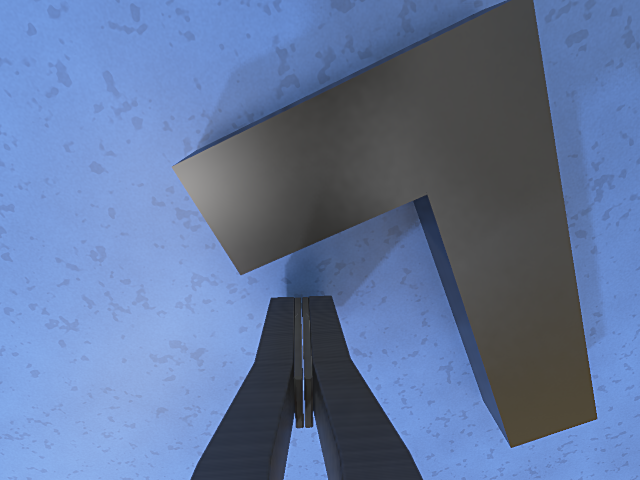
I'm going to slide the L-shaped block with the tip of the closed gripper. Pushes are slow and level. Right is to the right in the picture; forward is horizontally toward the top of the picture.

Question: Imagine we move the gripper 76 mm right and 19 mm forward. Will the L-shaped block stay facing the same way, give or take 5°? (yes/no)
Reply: no
